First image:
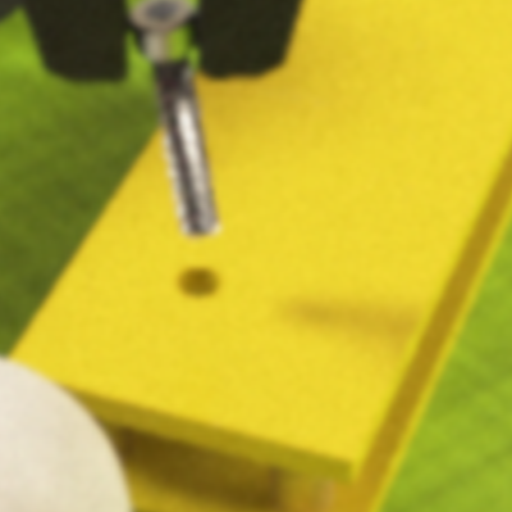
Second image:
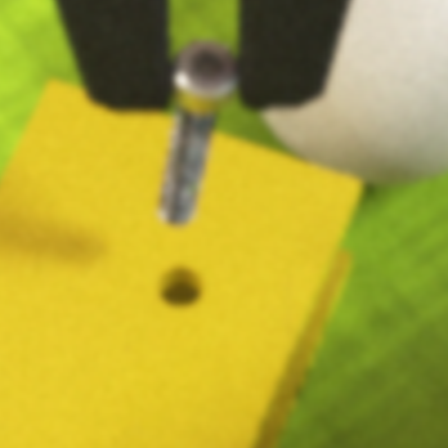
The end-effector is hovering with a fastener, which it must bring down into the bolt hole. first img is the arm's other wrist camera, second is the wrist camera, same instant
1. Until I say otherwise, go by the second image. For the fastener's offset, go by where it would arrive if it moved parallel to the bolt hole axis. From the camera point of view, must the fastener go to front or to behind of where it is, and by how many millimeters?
To front, 2.5 mm
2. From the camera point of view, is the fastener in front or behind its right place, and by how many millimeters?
Behind, 2.5 mm
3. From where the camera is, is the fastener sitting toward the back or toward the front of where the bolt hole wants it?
back
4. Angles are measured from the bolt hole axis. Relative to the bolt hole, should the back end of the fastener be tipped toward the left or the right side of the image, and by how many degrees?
Toward the left side, 8 degrees
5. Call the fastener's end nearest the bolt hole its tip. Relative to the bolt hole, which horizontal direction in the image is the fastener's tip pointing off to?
Left
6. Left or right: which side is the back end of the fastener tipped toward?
Right
